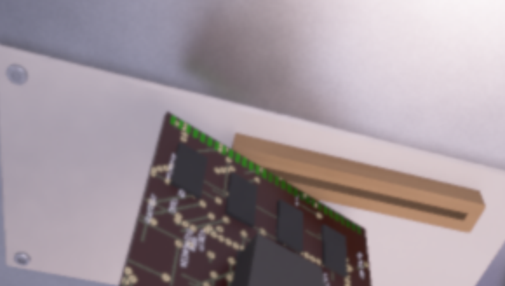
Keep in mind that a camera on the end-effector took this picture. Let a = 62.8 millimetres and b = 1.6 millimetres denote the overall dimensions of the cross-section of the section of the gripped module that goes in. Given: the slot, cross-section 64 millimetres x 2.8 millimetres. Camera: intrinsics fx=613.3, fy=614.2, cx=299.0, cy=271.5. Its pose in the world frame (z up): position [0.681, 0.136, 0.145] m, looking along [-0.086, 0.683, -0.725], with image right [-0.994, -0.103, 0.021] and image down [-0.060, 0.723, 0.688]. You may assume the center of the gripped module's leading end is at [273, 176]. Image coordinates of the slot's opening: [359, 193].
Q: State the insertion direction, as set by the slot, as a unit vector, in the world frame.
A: [0.00, 0.00, -1.00]
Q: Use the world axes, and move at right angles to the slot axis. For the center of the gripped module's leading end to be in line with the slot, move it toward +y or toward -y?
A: +y
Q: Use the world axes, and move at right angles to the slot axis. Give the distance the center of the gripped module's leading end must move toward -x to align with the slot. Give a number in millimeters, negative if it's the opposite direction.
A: +23.7
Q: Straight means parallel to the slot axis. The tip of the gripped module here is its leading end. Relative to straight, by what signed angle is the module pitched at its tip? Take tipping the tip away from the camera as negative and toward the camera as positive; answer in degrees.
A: +4°
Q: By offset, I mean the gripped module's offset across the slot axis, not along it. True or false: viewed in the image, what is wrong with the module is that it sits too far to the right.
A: False
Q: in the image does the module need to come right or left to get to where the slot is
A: right
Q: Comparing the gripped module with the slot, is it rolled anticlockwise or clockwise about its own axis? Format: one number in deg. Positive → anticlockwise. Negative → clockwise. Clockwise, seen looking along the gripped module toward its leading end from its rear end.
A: -21
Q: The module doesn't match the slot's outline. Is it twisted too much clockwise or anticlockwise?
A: clockwise
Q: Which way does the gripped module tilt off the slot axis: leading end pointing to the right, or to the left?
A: Right
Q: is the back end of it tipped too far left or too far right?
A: left
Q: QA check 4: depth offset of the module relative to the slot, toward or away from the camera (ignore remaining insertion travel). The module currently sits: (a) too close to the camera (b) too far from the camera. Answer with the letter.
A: a
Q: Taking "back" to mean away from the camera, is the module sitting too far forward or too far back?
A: too far forward
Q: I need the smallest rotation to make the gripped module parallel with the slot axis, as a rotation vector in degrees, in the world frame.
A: [4, -1, 0]
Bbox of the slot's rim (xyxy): [242, 162, 468, 220]
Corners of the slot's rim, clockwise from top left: [245, 162], [468, 213], [463, 220], [242, 171]
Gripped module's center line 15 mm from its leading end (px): [271, 215]
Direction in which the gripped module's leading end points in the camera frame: [0.00, -0.73, 0.68]
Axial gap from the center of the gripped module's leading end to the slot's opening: 2.2 mm
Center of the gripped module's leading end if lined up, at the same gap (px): [360, 197]
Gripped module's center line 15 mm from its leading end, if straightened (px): [273, 211]
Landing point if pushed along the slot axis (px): [273, 171]
